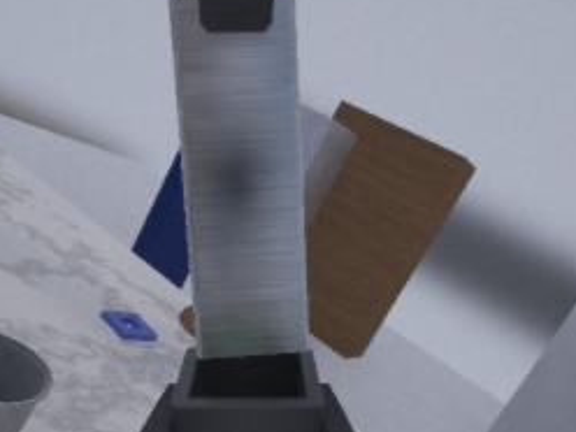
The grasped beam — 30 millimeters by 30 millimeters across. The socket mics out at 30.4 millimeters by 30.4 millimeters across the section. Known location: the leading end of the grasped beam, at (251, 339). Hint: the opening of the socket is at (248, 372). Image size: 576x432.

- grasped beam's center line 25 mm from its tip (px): (246, 253)
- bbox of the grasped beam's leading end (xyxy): [196, 323, 310, 359]
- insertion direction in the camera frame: [0.00, 0.95, 0.31]
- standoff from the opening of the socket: 0.67 cm
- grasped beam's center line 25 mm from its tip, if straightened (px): (251, 255)
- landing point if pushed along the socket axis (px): (251, 361)
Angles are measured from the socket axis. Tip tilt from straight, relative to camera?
6° toward the camera.
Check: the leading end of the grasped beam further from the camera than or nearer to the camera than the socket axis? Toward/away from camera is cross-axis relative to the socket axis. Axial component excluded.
further
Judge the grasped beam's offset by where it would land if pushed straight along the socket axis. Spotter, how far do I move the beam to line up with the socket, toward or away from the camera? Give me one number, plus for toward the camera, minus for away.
+7.8 mm
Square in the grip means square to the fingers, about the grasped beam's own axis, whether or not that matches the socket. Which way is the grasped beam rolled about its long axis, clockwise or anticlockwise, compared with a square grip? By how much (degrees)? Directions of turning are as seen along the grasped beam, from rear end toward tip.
2° clockwise
